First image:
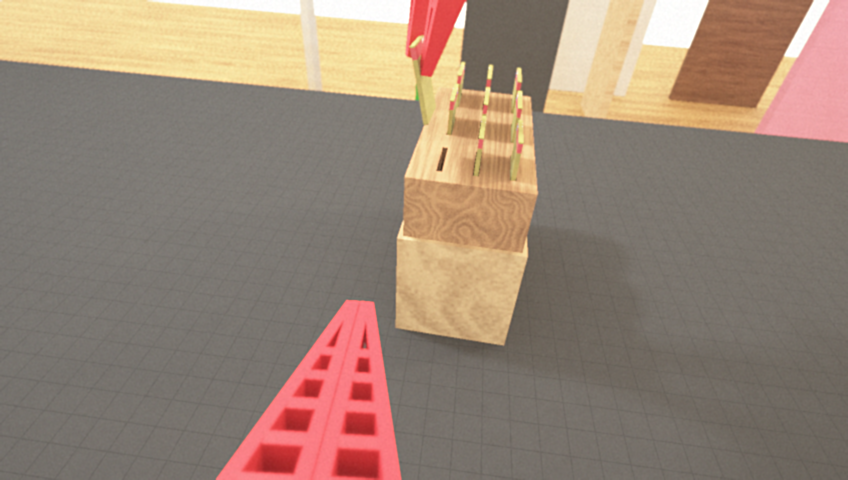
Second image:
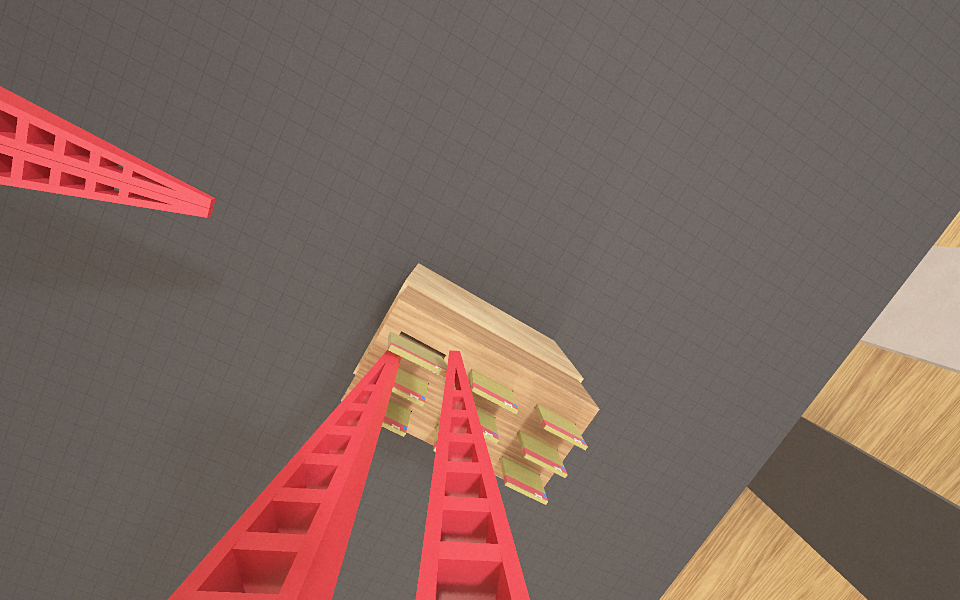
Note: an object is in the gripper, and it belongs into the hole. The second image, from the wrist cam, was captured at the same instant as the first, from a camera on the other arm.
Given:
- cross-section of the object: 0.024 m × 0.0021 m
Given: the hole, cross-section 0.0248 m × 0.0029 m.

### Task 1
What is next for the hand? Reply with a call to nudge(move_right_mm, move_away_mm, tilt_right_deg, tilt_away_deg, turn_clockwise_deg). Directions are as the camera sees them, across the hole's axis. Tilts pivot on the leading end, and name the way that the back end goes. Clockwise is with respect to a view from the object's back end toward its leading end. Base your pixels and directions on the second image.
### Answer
nudge(3.0, 7.7, -7, 12, 0)
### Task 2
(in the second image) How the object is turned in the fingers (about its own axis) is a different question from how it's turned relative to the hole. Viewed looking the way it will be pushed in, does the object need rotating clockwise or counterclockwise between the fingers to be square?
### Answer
counterclockwise
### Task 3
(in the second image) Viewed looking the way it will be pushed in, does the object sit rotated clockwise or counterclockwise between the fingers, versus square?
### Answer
clockwise
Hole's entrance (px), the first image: (442, 158)
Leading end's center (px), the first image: (430, 115)
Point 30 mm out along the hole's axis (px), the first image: (447, 99)
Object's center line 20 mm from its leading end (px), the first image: (422, 70)
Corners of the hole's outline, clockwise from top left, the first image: (442, 147), (448, 147), (442, 171), (435, 171)
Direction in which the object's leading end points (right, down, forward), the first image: [0.17, 0.83, 0.54]
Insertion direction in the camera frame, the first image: [-0.05, 0.78, 0.63]
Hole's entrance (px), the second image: (422, 345)
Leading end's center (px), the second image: (415, 346)
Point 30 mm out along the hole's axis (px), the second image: (416, 371)
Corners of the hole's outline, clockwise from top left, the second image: (401, 331), (446, 355), (443, 359), (398, 336)
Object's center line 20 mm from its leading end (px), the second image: (419, 356)
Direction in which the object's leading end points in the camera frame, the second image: [-0.24, -0.05, 0.97]
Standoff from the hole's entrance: 23.3 mm
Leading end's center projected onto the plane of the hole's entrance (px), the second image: (420, 329)
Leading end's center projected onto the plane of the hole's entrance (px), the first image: (427, 161)
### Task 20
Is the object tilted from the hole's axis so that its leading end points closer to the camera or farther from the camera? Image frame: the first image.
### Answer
Closer
